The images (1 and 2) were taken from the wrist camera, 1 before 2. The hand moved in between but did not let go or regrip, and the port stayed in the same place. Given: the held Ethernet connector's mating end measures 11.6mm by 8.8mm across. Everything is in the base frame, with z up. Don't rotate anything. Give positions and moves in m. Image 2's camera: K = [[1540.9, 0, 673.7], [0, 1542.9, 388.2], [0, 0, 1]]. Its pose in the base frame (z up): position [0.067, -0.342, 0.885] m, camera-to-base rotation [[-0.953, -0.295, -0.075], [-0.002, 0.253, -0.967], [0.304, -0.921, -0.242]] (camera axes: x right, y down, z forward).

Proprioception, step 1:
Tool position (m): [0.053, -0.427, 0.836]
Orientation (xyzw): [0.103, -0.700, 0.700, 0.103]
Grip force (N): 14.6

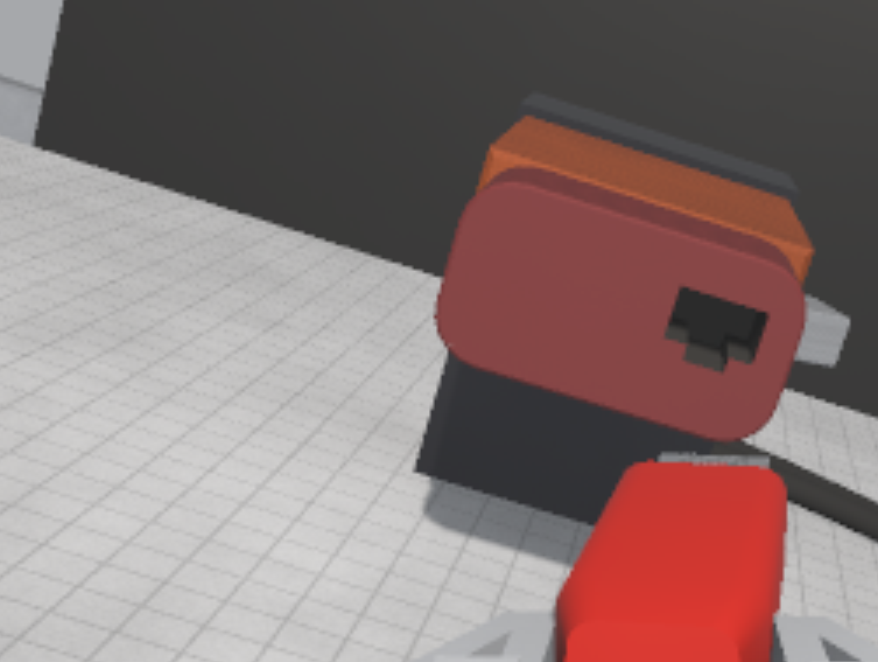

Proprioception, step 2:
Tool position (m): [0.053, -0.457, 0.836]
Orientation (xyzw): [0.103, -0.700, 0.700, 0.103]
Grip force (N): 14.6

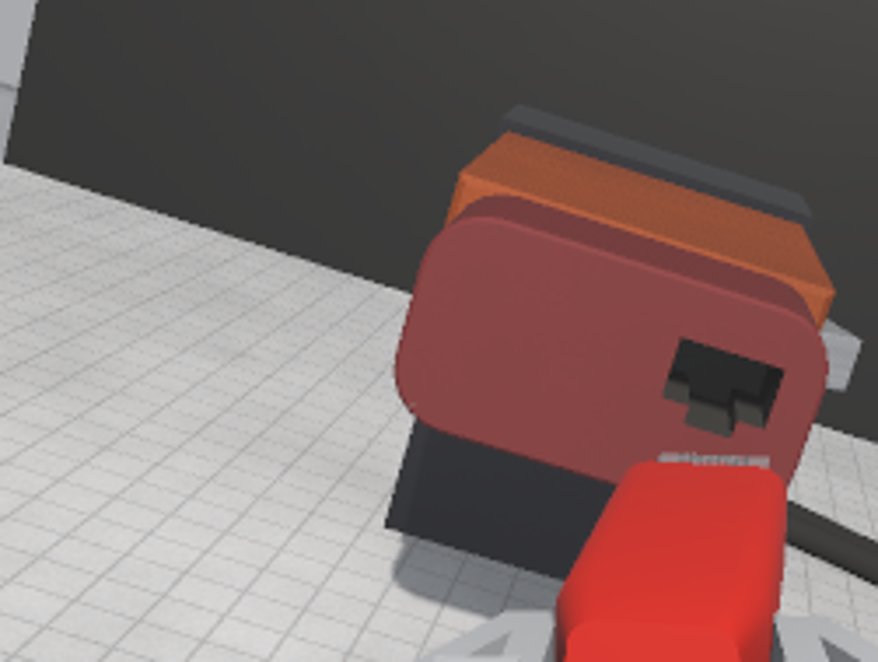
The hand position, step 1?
[0.053, -0.427, 0.836]
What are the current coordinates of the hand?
[0.053, -0.457, 0.836]
